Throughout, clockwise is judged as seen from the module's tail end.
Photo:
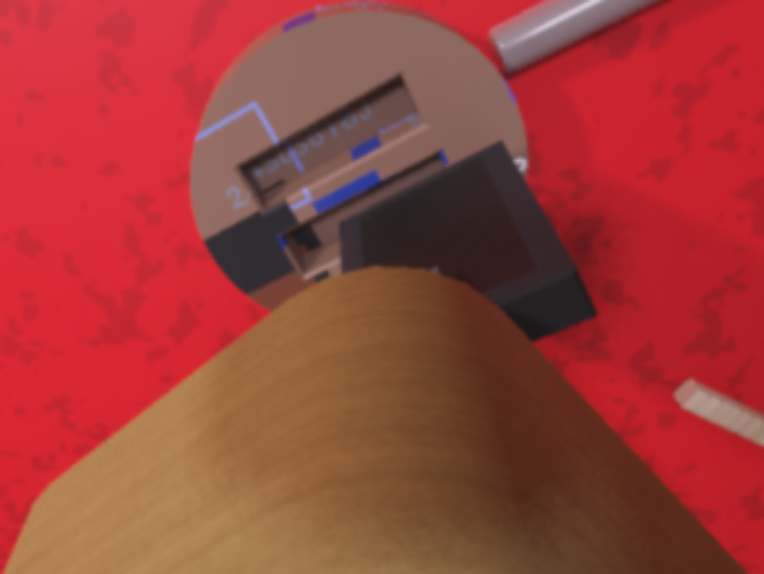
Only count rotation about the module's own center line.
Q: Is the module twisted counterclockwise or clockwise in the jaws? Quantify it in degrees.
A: clockwise, 13 deg
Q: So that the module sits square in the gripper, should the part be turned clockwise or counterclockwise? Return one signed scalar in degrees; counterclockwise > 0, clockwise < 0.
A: 13
